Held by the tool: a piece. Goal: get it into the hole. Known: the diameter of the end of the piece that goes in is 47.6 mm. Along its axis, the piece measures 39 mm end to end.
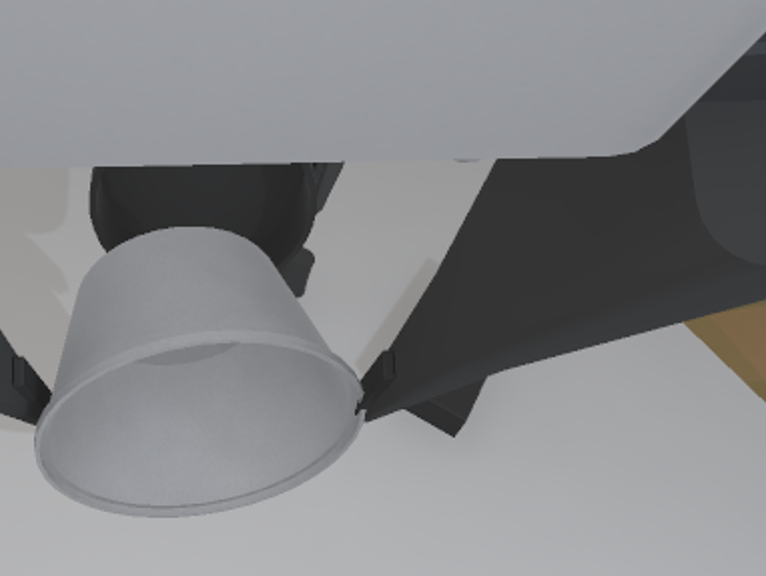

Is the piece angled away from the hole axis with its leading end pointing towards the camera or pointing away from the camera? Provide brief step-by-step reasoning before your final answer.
If it were straight, the piece would be seen about 44° from end-on
It's seen about 50° from end-on
Its back end leans 50 - 44 = 6° away from the camera, so its leading end points towards the camera
Final answer: towards
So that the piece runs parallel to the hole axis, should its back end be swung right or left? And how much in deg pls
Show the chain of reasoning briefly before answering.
Leading end at x=178, y=302
30 mm back along its center line: x=196, y=408
If it were straight, that would be at x=177, y=401
The difference has a component of 19.3 px right
At about 4.68 px/mm, that's 19.3 / 4.68 = 4.1 mm
Its back end leans asin(4.1 / 30) = 8° that way, so its leading end points left
Final answer: left, 8°
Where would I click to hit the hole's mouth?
x=203, y=211
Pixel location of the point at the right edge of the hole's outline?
x=309, y=211
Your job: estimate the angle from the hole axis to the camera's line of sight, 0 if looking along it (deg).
37°
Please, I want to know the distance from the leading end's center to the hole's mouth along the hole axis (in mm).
33.3 mm
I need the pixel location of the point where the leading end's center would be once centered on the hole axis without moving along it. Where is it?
x=204, y=301
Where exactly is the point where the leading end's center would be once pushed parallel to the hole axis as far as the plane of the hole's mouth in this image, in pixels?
x=178, y=212
